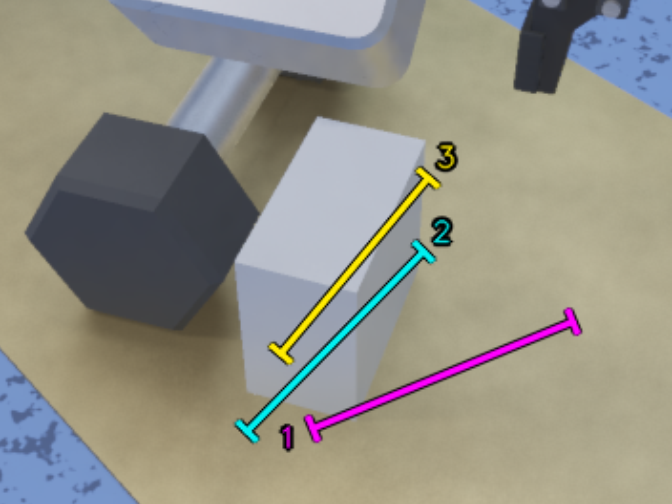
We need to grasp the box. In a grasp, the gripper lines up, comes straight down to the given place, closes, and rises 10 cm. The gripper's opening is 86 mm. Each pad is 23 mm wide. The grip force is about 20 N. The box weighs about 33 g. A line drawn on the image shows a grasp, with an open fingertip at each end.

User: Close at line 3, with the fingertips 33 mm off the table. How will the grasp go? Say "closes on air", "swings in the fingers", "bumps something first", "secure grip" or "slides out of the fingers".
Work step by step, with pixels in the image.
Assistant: Open fingertips: [280, 353] and [428, 178]
Way in: clear.
The fingers overlap it by 24 mm from their tips.
Width at the pads: 70 mm
Once gripped, the pads press on it about 5° from head-on.
Weight: about 33 g
Center of mass: [336, 266], 8 mm horizontally from the middle of where it's gripped
The pads can hold that.
Answer: secure grip
